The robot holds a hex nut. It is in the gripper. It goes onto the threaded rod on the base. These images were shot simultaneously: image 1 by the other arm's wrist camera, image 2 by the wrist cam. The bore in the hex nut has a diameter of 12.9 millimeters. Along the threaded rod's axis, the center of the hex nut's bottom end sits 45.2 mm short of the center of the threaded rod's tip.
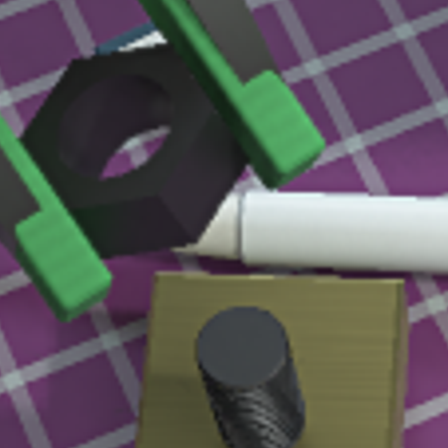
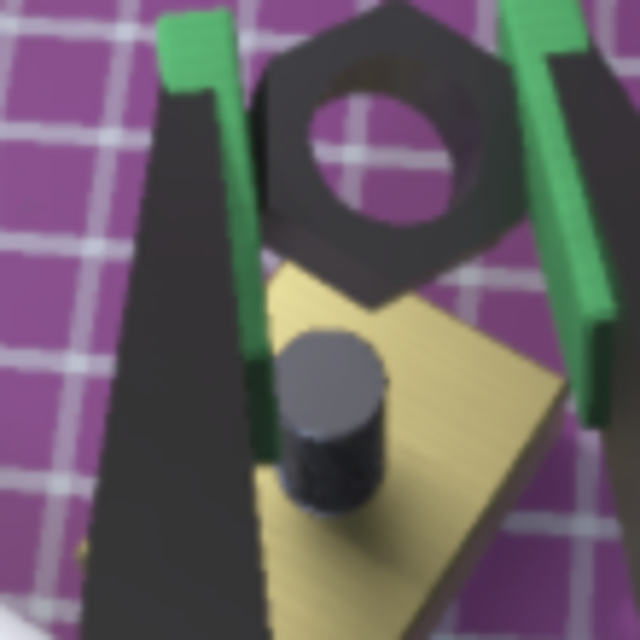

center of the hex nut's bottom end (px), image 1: (154, 178)
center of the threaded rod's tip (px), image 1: (241, 346)
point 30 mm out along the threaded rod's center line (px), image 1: (209, 233)
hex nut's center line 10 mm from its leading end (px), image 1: (115, 126)
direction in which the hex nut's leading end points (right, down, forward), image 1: [0.26, 0.45, 0.85]
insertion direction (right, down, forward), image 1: [0.00, 0.40, 0.92]
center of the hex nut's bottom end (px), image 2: (370, 174)
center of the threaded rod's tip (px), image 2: (327, 381)
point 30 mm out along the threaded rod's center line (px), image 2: (322, 248)
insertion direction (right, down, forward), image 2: [0.05, 0.47, 0.88]
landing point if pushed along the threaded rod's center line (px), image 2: (368, 389)
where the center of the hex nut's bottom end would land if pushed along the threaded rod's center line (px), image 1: (209, 355)
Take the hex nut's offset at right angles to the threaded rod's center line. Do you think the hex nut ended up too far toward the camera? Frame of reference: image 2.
Yes
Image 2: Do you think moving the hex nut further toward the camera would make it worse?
Yes
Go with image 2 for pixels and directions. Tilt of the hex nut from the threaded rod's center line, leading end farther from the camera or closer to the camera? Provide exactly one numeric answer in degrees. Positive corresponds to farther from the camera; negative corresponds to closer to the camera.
+12
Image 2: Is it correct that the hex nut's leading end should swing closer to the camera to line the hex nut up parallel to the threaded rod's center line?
yes
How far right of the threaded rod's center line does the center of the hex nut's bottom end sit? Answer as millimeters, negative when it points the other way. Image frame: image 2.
+3.9
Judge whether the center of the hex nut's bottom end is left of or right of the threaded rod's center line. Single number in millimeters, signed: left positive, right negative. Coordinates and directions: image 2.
-3.9
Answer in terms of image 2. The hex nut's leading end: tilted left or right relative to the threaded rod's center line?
left
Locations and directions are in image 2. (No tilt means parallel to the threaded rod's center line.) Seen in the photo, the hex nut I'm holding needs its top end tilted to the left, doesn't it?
Yes
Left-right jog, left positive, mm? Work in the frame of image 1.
-4.0 mm
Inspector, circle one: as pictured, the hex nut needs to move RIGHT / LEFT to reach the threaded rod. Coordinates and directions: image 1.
Right
